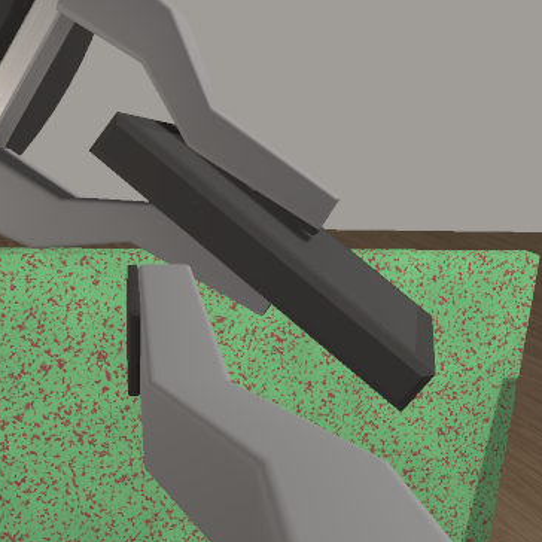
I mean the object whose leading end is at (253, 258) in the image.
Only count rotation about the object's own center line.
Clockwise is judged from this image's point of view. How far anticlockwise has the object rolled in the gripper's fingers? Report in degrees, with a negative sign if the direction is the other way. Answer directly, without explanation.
-7
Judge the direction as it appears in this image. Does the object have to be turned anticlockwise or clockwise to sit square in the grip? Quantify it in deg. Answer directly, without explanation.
Anticlockwise, 7 degrees
